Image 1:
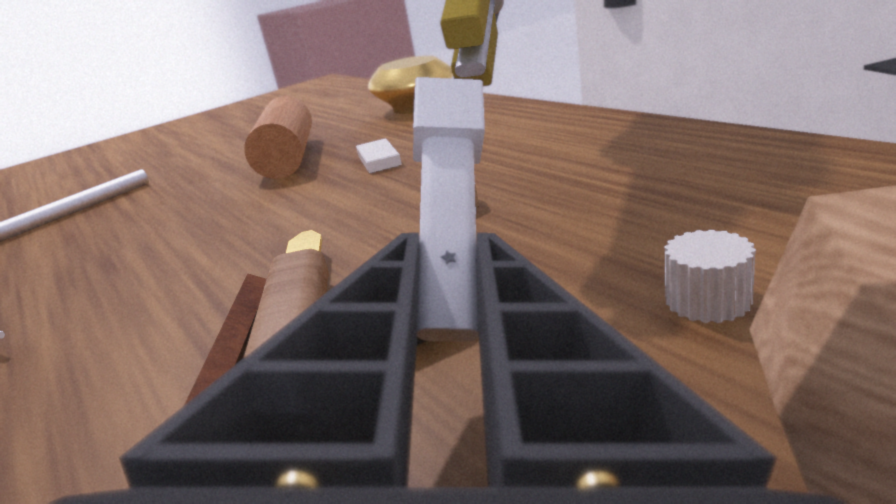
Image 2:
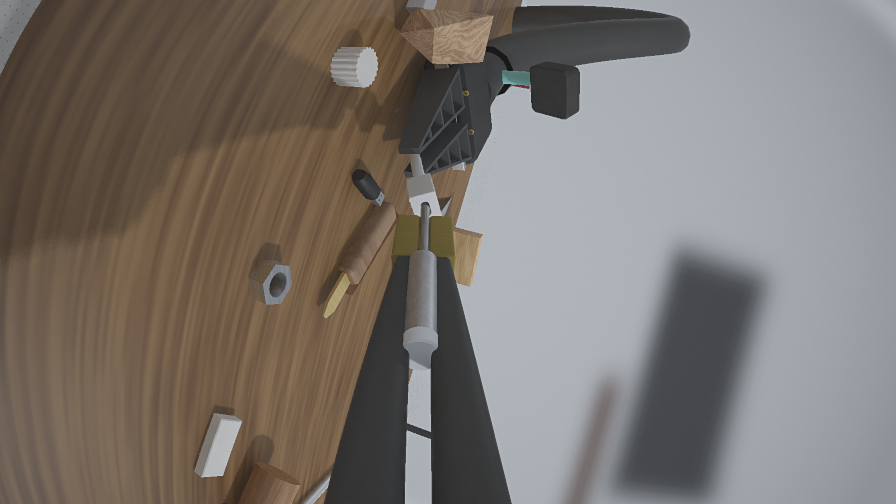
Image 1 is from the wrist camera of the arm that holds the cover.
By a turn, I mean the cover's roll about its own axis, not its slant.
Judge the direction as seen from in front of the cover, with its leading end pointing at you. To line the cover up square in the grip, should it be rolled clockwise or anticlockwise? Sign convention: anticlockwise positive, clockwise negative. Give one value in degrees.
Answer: -3
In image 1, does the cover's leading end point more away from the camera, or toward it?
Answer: away
